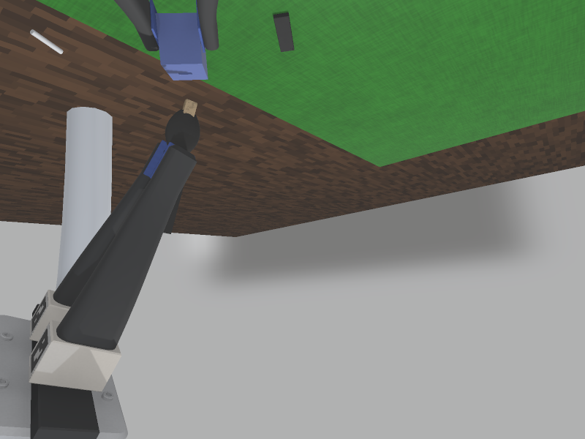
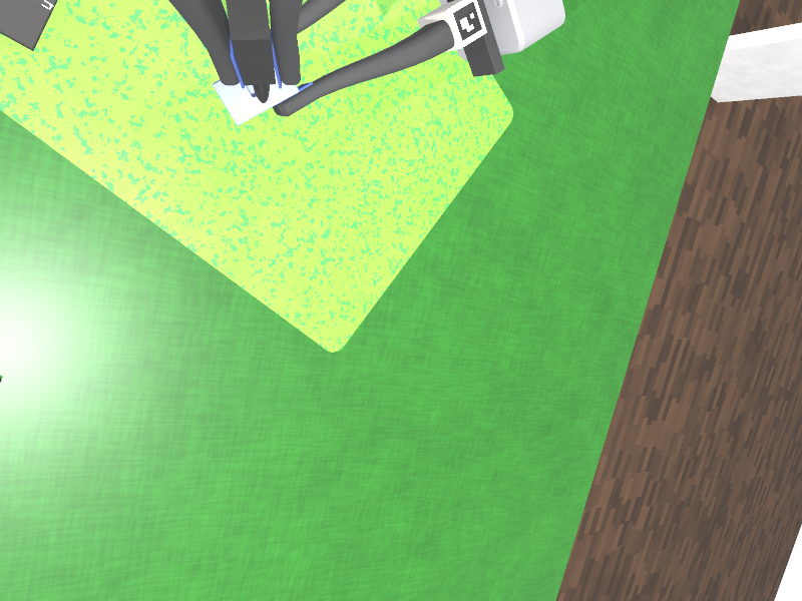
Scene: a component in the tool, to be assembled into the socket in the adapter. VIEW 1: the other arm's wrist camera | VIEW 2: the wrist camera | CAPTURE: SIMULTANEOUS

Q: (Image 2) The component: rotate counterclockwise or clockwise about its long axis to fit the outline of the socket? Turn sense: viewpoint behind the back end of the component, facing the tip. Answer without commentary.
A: Counterclockwise
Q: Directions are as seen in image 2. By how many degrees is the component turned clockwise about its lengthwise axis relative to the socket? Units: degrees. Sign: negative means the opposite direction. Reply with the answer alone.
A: +24
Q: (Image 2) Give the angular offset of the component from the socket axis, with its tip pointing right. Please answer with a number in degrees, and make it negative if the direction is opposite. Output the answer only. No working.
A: +3
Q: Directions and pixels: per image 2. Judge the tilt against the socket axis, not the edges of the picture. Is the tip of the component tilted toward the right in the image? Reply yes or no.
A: yes
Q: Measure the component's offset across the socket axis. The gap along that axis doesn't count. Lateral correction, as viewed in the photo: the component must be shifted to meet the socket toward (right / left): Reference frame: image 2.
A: Left
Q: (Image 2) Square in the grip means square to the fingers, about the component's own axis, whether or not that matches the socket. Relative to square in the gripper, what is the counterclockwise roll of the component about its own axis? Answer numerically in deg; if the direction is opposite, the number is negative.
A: +4
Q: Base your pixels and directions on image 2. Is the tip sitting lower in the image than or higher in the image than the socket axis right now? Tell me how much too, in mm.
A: Lower, 0.5 mm
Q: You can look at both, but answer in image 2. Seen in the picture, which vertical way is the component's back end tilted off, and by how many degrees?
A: Up, 20°
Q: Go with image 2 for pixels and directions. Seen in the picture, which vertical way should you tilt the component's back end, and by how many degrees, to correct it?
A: Down, 20°
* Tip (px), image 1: (191, 101)
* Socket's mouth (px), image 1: (185, 73)
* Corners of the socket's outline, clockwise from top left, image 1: (177, 72), (191, 72), (192, 74), (179, 74)
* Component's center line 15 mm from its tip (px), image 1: (182, 133)
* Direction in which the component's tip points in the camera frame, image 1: [0.26, -0.97, -0.01]
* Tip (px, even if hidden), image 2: (262, 91)
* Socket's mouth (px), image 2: (253, 88)
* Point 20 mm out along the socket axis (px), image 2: (254, 91)
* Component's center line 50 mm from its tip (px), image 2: (251, 34)
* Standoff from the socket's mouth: 12.5 mm
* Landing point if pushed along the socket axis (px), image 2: (261, 89)
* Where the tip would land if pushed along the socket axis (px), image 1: (188, 72)
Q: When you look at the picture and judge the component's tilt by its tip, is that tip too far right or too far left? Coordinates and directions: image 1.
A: The tip is too far right.
